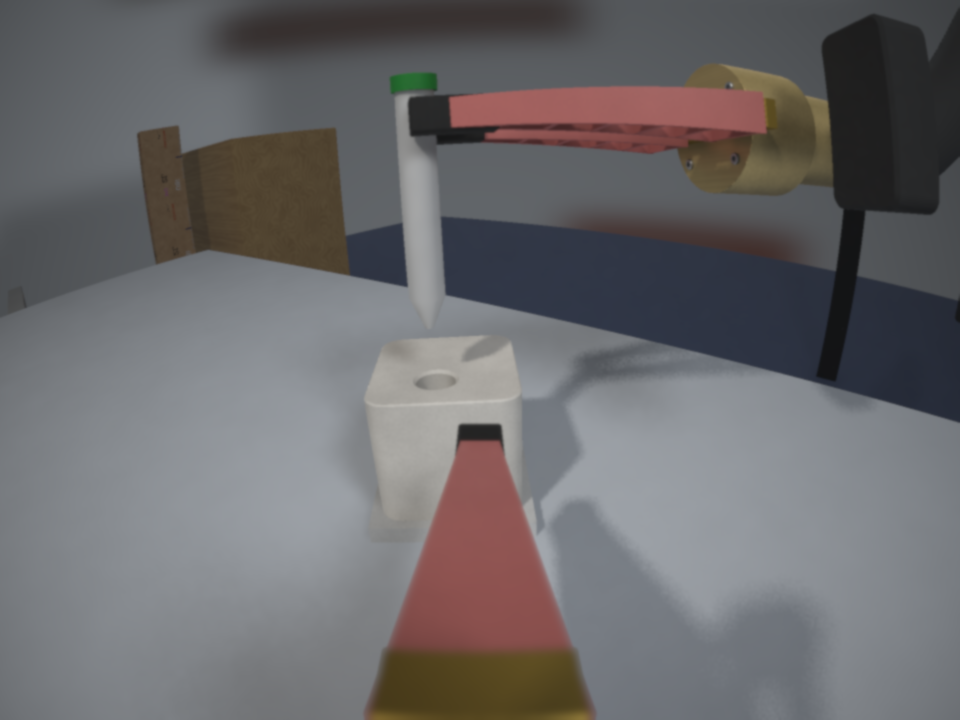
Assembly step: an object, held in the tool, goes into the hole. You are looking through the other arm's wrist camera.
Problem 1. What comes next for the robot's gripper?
It's lined up and straight, so slide it straight in.

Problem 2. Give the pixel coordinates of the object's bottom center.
(429, 327)

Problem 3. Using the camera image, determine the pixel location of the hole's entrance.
(435, 379)

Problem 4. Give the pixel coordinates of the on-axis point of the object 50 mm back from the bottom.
(420, 200)

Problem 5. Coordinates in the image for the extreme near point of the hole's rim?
(436, 388)

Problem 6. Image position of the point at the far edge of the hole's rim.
(435, 371)

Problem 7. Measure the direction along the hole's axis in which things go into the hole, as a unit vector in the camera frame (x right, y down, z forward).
[0.04, 0.91, 0.41]

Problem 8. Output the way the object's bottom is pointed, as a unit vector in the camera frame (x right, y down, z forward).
[0.04, 0.91, 0.41]

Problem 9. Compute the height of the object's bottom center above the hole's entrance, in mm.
23.2 mm

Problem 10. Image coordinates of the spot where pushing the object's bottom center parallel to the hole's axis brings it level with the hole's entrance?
(434, 380)

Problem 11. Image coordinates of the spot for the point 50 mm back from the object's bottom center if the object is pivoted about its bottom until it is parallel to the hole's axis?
(420, 200)
